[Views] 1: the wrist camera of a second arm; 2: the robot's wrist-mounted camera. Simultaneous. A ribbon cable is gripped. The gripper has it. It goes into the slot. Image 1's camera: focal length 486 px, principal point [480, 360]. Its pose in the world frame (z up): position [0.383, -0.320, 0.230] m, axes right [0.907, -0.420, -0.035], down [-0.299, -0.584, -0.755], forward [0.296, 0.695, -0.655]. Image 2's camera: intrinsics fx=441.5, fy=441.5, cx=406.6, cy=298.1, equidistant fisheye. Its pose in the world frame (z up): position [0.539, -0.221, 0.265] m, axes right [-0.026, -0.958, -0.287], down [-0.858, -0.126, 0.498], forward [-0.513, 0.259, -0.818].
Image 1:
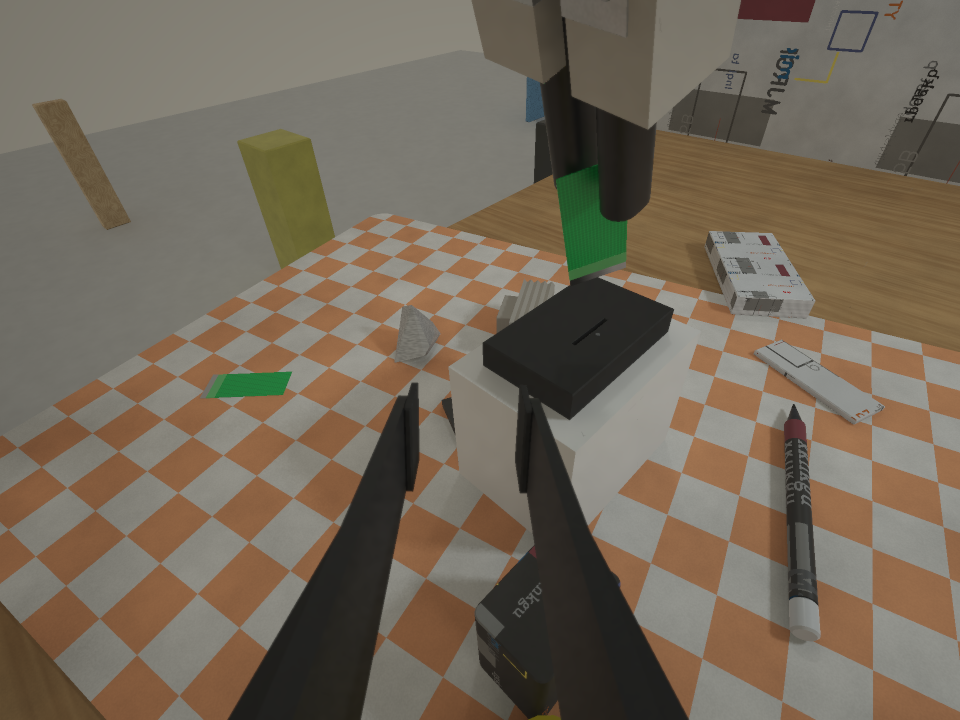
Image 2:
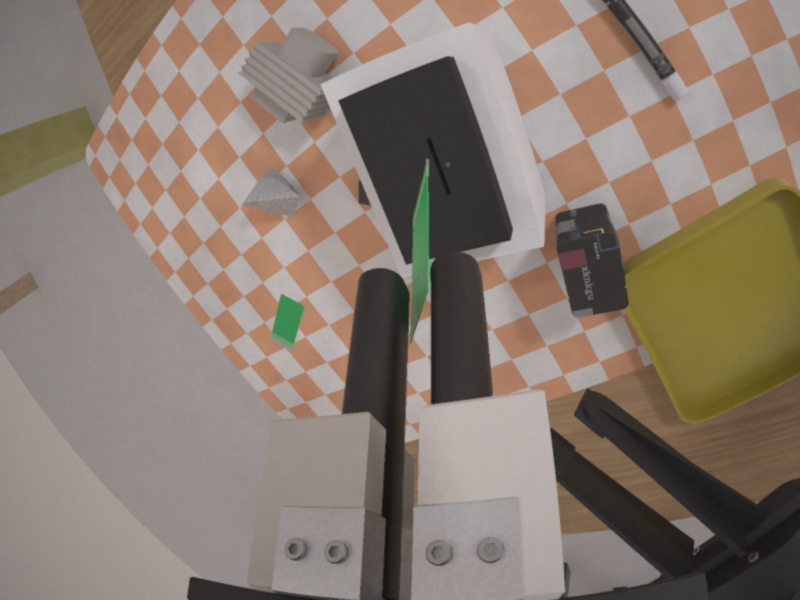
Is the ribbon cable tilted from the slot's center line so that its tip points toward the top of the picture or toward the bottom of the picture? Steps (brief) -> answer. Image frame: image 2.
Tip at [420, 186]
50 mm back along its center line: [418, 299]
If it were straight, that would be at [367, 243]
The difference has a component of 57.2 px toward the bottom of the picture
At about 3.48 px/mm, that's 57.2 / 3.48 = 16.4 mm
Its tail end leans asin(16.4 / 50) = 19° that way, so its tip points toward the top of the picture
Final answer: up

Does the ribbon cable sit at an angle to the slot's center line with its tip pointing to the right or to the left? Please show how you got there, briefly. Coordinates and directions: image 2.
Tip at [420, 186]
50 mm back along its center line: [418, 299]
If it were straight, that would be at [367, 243]
The difference has a component of 45.8 px to the right
At about 3.78 px/mm, that's 45.8 / 3.78 = 12.1 mm
Its tail end leans asin(12.1 / 50) = 14° that way, so its tip points to the left
Final answer: left

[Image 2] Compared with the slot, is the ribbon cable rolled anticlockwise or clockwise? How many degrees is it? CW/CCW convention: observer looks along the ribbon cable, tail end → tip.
clockwise, 35°

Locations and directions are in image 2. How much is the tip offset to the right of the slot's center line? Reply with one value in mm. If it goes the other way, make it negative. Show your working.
Tip at [420, 186], slot at [438, 167]
Gap along the axis ≈ 28.2 mm
Pushed straight in, it lands at [438, 167]
Its miss has a component of 0.1 px to the right
Scale that way ≈ 2.44 px/mm
Offset = 0.1 / 2.44 = 0.0 mm
Final answer: 0.0

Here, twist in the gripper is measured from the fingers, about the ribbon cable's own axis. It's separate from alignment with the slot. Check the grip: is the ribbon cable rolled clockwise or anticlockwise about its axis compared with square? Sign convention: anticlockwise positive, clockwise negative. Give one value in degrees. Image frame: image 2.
-28

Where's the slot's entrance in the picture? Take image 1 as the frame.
[590, 331]

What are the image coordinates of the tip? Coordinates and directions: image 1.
[597, 276]

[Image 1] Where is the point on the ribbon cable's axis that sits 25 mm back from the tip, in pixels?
[595, 235]

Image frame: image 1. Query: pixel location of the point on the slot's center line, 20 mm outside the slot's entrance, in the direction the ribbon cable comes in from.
[595, 293]

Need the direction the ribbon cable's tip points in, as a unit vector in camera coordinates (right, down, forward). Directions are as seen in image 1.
[0.24, 0.45, 0.86]

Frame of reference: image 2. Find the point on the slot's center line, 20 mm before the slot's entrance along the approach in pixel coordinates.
[426, 180]

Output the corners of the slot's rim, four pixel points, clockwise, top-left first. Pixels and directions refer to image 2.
[425, 139], [430, 138], [451, 194], [446, 195]

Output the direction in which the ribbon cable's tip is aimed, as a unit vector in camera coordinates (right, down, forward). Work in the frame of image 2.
[0.03, -0.77, 0.64]

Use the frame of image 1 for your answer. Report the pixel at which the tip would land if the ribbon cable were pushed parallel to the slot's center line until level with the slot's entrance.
[590, 331]
